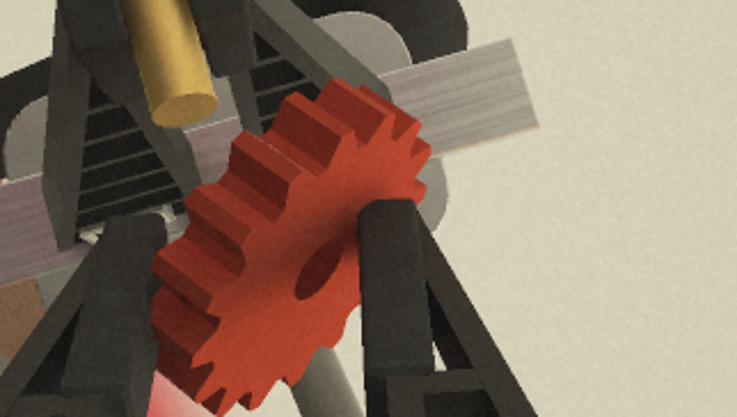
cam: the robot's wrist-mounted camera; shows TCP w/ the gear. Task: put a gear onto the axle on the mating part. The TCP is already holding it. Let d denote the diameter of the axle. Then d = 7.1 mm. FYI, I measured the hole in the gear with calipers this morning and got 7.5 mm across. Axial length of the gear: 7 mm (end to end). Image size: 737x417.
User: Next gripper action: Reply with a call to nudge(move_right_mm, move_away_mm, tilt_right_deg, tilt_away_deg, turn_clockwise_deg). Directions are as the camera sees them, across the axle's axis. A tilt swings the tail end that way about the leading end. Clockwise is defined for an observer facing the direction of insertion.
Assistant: nudge(-4.7, -2.1, -33, 11, 0)
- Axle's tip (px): (184, 110)
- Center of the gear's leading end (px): (267, 231)
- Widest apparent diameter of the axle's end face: 67 px
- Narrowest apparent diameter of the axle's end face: 30 px
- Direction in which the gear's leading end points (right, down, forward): [-0.76, -0.52, 0.38]
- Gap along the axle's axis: 14.8 mm
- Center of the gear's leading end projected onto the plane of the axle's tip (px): (230, 107)
